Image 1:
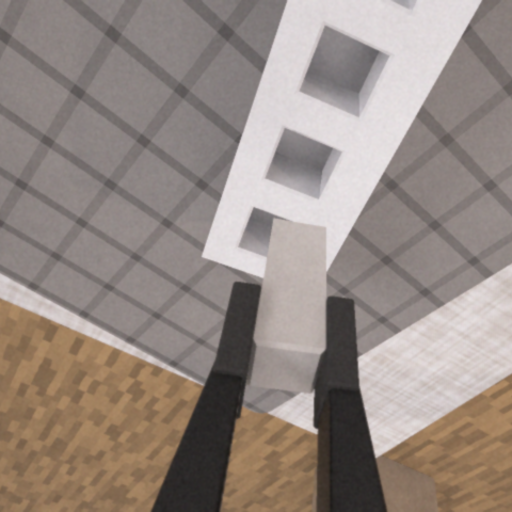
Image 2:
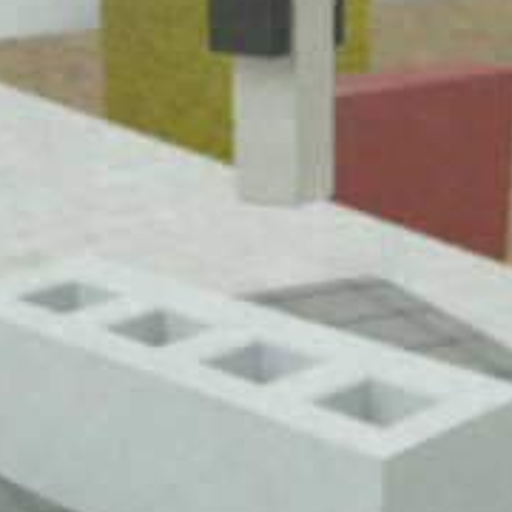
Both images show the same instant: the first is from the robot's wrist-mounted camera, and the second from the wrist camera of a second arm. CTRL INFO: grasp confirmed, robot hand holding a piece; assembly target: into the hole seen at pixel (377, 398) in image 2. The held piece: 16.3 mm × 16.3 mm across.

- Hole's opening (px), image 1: (270, 238)
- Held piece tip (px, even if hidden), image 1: (296, 242)
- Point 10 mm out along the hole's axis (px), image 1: (267, 253)
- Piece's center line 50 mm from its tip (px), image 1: (284, 367)
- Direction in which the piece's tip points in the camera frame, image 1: [0.01, -0.60, 0.80]
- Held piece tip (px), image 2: (284, 200)
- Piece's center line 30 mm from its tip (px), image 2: (283, 66)
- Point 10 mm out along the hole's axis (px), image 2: (378, 357)
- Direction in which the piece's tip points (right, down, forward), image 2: [0.01, 0.92, 0.38]
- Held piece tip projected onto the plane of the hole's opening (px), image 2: (284, 360)
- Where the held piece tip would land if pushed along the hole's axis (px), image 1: (306, 179)
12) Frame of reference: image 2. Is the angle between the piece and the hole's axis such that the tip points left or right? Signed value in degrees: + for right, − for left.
0
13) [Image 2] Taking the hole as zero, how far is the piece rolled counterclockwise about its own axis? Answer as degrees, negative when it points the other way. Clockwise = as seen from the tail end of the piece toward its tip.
+12
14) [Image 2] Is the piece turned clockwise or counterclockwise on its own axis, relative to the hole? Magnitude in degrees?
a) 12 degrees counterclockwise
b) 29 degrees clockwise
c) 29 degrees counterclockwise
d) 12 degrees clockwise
a
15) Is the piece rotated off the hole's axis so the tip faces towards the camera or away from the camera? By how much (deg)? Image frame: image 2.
Towards, 3 degrees
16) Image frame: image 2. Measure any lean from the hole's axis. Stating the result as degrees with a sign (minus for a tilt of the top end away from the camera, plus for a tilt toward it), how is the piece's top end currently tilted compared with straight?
-3°
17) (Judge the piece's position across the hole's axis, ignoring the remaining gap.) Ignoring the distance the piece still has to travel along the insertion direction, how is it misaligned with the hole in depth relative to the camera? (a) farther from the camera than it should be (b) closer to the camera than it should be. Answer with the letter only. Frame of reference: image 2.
a
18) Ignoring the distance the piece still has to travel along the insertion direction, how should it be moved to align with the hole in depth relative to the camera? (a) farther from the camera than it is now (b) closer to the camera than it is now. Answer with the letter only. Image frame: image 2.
b
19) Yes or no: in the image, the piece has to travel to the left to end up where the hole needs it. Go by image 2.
No
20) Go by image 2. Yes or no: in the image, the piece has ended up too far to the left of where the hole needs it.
Yes
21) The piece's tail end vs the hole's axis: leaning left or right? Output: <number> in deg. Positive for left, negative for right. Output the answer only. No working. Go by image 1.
-2
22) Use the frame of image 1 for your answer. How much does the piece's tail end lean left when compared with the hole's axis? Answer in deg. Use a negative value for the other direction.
-2
